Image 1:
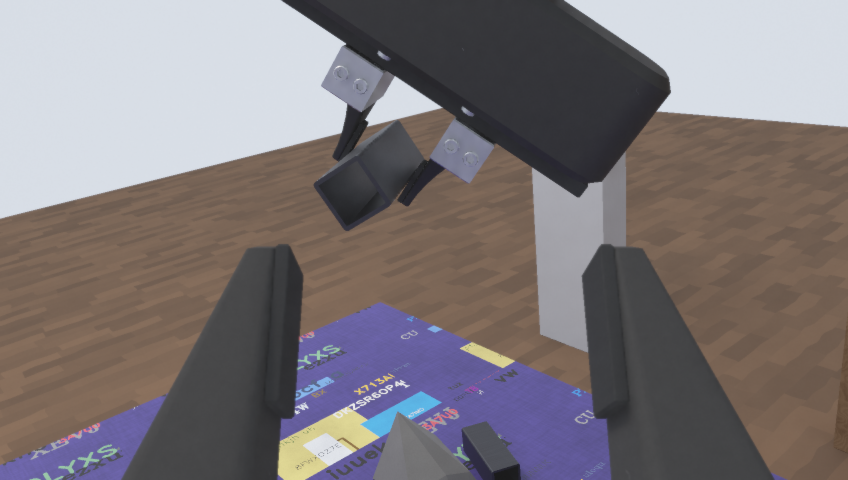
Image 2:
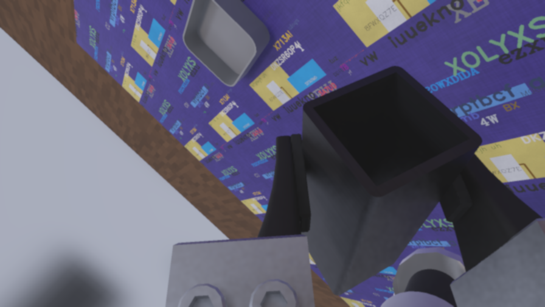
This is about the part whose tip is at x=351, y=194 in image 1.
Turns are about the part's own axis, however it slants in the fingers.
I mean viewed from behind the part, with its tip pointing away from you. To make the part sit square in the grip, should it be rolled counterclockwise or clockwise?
Clockwise
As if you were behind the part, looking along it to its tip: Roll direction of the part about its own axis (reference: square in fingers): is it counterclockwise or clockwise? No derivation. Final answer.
Counterclockwise
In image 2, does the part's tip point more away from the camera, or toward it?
Away
